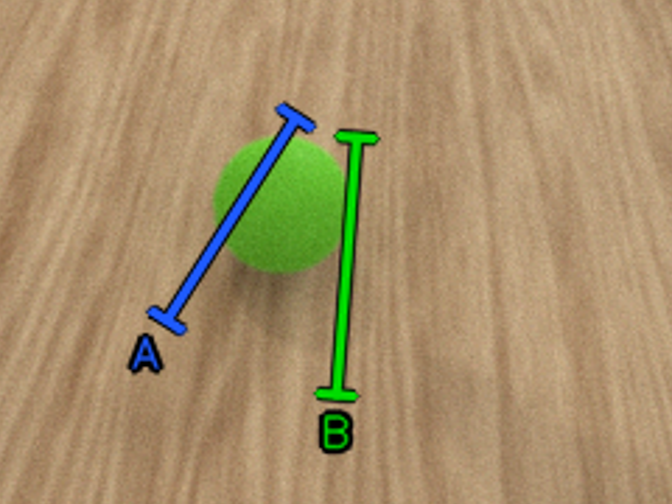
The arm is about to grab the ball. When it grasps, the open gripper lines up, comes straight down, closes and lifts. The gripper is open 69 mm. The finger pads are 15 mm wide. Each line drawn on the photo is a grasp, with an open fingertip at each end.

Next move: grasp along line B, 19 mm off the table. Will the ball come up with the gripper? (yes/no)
no
